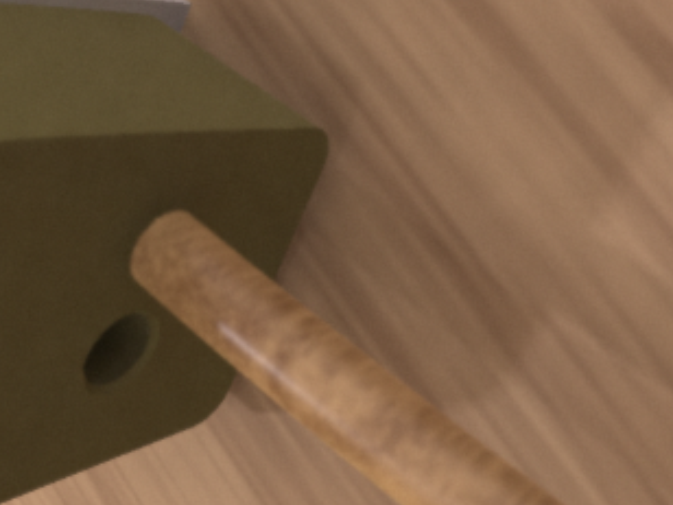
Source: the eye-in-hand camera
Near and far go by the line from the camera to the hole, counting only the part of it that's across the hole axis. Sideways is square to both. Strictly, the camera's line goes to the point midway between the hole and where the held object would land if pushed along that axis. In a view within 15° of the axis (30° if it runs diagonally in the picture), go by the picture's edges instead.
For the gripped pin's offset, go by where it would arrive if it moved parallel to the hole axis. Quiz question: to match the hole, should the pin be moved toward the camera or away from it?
Away from it

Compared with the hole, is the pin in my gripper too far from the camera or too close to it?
It's too close to the camera.

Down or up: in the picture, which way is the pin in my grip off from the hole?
up

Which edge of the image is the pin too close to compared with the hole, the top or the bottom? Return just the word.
top

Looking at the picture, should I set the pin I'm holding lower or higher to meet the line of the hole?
lower
